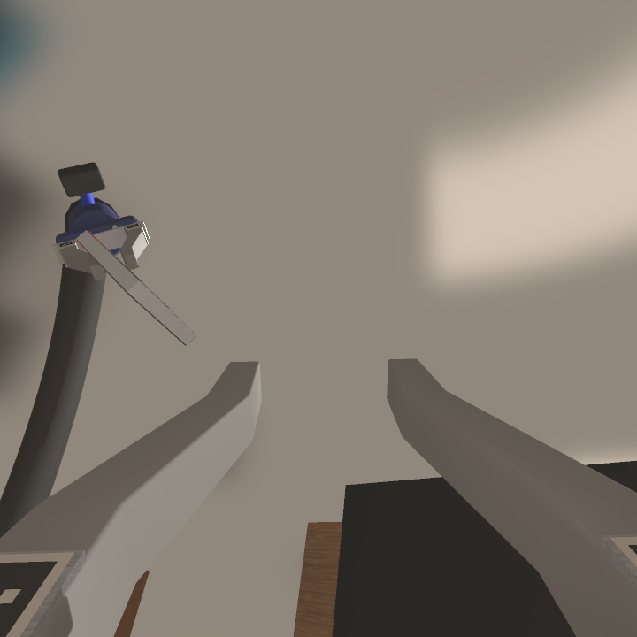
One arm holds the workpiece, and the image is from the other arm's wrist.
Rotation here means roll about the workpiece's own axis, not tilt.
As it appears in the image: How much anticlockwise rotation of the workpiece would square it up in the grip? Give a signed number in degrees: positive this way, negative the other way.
-22.5
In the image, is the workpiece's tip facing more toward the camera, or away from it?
Toward
